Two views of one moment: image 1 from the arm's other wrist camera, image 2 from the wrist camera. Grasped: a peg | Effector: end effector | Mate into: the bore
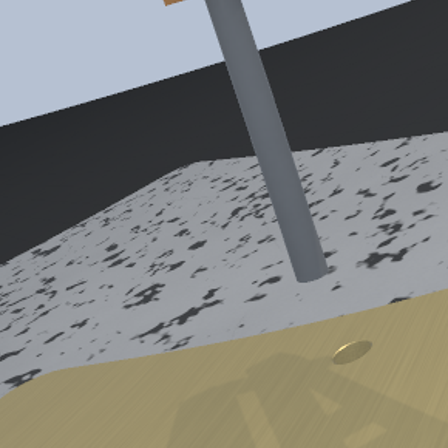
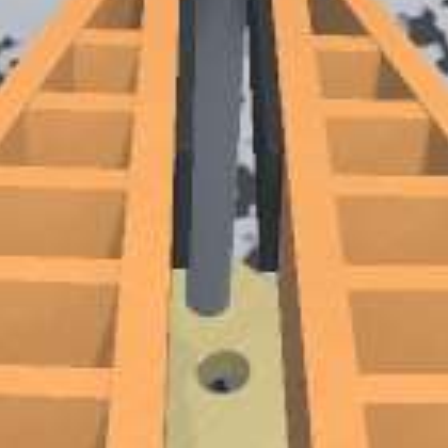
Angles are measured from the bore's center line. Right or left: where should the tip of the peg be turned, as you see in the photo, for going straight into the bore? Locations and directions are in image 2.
right
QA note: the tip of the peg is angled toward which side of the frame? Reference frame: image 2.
Left
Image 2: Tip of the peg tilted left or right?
Left
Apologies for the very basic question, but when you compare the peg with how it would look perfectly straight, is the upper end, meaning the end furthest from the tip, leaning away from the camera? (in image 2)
No
